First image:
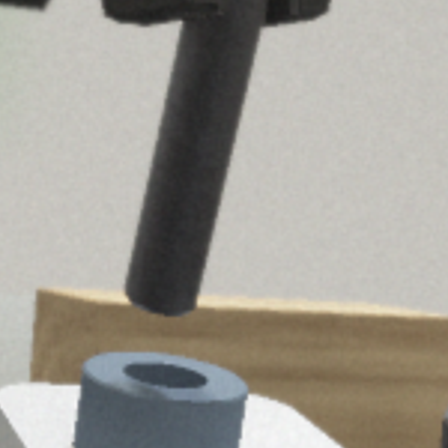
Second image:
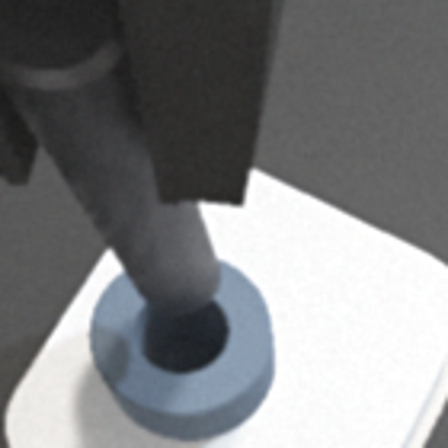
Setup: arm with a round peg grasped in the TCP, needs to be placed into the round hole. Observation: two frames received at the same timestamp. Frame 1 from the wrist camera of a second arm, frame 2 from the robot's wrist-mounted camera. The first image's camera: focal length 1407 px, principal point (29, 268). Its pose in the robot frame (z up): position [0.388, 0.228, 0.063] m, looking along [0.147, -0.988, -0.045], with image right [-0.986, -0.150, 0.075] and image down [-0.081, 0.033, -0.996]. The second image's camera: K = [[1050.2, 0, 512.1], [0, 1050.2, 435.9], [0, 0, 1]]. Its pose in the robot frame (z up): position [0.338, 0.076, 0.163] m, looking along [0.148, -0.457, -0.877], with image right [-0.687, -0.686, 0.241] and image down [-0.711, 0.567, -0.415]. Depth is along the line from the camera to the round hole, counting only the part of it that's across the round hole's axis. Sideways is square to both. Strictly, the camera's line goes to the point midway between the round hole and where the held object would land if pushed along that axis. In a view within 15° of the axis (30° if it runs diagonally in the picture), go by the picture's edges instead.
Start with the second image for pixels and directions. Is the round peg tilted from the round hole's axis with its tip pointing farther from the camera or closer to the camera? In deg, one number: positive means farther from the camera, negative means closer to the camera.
7

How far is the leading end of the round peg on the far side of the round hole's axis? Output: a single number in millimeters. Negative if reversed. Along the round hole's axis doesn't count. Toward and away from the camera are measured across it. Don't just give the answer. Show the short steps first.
The second image: tip at (178, 275), round hole at (182, 330)
The first image: tip at (158, 304), round hole at (165, 375)
Let g be the gap along the axis, d the offset away from the second image's camera, and s the offset to the right in the second image
s ≈ 1.6 mm
In the second image it looks 6.4 mm out along the axis: 0.38 g + 0.92 d - 0.01 s = 6.4
In the first image it looks 9.4 mm out along the axis: 0.96 g + 0.11 d + 0.25 s = 9.4
Solving: g = 9.0 mm, d = 3.3 mm
So: 3.3

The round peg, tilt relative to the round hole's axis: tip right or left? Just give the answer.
right

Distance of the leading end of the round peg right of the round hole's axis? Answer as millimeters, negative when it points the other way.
1.6

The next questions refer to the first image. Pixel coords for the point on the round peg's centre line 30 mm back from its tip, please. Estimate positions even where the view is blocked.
(206, 91)

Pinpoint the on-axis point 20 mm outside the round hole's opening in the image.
(186, 231)

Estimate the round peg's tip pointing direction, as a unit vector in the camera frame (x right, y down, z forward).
[-0.18, 0.93, 0.31]

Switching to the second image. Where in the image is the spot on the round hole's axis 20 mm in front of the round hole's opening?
(159, 263)

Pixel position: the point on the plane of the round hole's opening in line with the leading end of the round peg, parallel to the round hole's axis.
(187, 304)

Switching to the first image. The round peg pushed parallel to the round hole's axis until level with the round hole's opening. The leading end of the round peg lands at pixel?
(149, 367)
